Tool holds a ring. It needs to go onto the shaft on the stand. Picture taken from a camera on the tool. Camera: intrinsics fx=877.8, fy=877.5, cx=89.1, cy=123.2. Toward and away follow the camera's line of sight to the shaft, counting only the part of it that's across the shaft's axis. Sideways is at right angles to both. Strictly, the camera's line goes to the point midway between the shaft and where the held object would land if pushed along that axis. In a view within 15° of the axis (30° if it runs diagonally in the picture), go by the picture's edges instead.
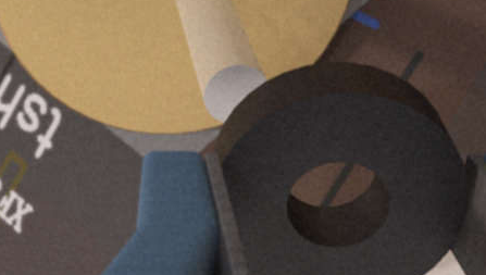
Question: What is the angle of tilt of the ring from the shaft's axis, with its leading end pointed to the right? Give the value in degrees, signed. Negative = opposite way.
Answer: 6
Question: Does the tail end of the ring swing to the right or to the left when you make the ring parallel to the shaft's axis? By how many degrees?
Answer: Right, 6°
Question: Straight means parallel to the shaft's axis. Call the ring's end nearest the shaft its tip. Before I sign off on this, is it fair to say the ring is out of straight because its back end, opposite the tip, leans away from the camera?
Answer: No
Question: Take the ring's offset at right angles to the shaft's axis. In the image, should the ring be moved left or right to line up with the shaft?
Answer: Left
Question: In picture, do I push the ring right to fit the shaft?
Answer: No
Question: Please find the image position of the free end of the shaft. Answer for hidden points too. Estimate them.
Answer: [236, 95]
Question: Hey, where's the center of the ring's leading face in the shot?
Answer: [328, 167]
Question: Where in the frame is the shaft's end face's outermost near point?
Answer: [224, 68]
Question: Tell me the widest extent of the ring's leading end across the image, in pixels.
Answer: 238 px
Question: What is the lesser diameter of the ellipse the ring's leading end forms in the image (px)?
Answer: 199 px
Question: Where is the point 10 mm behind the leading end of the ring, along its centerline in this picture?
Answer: [336, 201]
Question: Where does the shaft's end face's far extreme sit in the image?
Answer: [248, 121]
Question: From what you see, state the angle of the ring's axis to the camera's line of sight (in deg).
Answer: 31°
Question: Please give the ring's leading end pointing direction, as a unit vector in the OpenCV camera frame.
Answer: [0.11, -0.46, 0.88]
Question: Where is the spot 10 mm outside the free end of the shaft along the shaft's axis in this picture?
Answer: [245, 118]
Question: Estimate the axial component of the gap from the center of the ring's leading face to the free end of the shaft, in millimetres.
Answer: 35.4 mm
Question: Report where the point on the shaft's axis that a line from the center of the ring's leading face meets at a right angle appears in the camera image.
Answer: [271, 191]
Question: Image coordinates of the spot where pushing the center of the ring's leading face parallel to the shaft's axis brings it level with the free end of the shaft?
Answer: [282, 74]
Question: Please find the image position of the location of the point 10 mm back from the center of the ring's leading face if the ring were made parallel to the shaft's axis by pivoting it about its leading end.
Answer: [345, 202]
